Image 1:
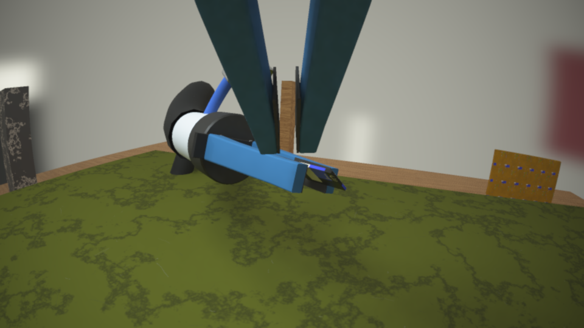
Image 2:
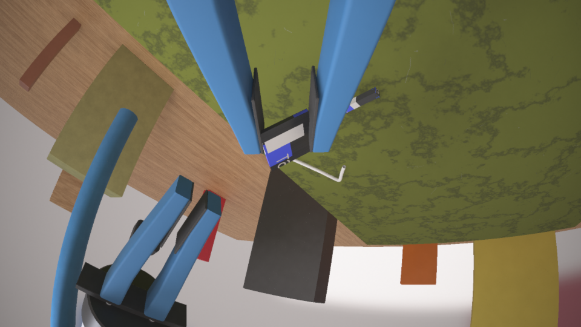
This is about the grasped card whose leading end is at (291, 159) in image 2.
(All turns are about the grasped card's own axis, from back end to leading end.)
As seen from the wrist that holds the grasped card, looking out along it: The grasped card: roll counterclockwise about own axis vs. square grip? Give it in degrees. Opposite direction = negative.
+27

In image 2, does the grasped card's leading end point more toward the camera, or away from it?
Away

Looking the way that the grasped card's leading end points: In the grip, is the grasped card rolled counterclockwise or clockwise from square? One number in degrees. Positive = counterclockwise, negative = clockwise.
+27
